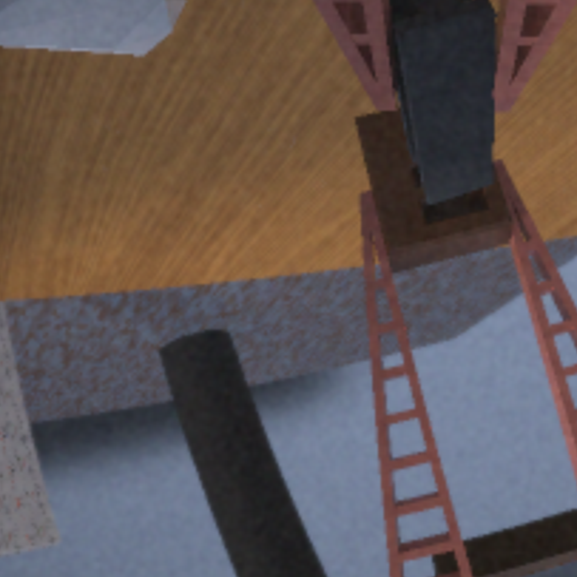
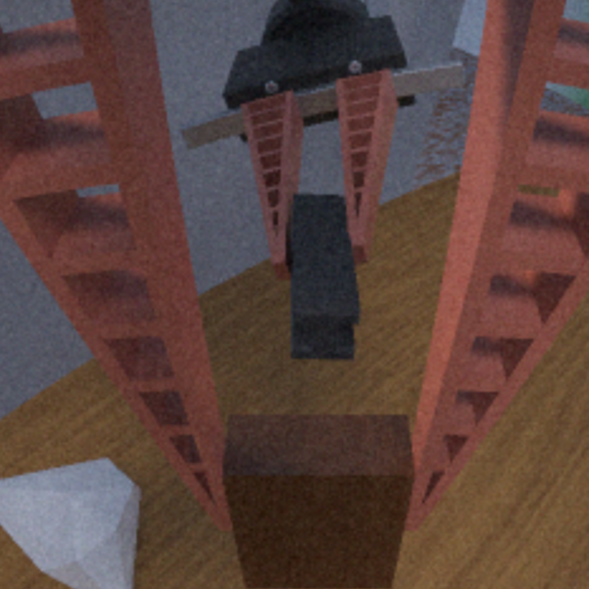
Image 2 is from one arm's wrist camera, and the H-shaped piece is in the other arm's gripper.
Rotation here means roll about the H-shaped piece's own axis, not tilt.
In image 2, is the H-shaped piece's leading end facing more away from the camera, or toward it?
toward
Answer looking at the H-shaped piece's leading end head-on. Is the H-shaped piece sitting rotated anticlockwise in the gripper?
no
